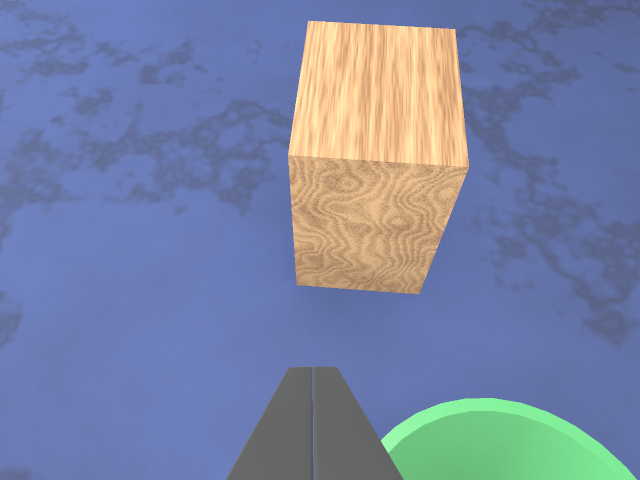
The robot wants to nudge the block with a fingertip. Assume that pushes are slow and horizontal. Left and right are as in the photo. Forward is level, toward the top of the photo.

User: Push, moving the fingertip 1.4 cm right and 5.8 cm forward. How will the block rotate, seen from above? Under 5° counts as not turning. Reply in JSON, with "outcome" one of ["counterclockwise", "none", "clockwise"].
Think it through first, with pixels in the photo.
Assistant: The push goes from [312, 373] to [359, 190].
In the photo, it goes mostly up.
The center of mass is at [368, 169]. Projected to the push's height, it's at [371, 150].
The push's line passes through the center of mass.
Pushing up, through the center of mass, slides it with almost no turn.
Answer: {"outcome": "none"}

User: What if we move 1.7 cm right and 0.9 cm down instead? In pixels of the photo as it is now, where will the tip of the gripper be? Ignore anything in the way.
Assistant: [374, 384]

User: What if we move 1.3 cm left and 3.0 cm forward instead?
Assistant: [266, 269]

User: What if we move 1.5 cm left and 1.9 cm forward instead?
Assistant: [257, 306]

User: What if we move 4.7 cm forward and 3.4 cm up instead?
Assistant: [313, 142]
